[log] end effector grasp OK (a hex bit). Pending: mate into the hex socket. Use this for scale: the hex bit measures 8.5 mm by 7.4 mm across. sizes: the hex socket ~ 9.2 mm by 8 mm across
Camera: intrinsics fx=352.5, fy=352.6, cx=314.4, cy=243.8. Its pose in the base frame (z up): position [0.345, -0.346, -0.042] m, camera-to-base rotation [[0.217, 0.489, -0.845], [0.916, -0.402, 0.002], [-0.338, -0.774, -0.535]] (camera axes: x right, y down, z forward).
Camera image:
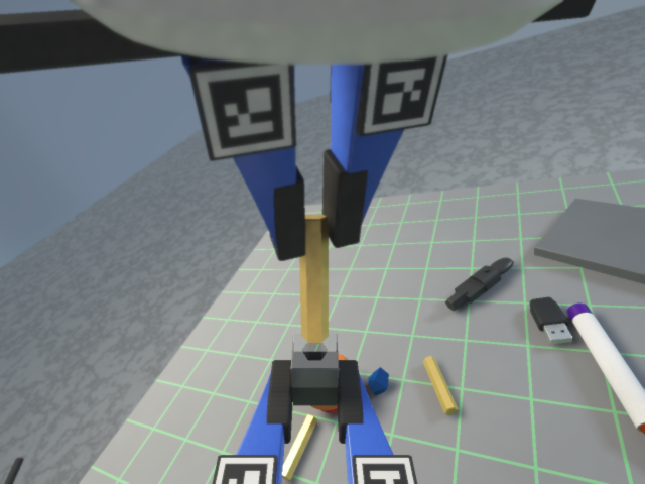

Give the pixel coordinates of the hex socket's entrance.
(314, 350)

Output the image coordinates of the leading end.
(314, 337)

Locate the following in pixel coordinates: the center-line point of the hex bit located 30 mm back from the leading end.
(313, 246)

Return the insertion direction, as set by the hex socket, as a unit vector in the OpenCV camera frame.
[0.00, 0.79, 0.62]

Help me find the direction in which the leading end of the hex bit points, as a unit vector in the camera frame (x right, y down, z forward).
[0.01, 0.96, 0.28]

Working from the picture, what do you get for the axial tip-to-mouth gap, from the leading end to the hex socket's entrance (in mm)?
13 mm

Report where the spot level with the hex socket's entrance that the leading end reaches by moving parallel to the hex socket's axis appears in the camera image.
(314, 361)

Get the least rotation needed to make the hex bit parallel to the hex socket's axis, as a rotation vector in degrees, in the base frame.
[4, 20, -7]

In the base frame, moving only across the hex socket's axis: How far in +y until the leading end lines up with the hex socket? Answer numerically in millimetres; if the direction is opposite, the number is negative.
1

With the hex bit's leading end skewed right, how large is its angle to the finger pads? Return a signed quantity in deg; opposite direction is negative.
-8

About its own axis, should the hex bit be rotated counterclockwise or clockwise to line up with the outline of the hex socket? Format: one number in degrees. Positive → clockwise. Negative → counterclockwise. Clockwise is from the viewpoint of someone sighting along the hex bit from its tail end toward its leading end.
0

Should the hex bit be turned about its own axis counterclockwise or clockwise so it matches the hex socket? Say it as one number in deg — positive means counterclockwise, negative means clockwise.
0

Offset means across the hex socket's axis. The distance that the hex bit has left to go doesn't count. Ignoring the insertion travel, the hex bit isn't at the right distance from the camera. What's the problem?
It's too close to the camera.

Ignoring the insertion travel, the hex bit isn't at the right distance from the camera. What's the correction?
Move it farther from the camera.

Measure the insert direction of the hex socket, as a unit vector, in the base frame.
[-0.13, -0.32, -0.94]

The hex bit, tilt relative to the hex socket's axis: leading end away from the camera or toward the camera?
Toward

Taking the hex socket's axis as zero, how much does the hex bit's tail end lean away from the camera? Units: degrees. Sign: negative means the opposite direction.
21
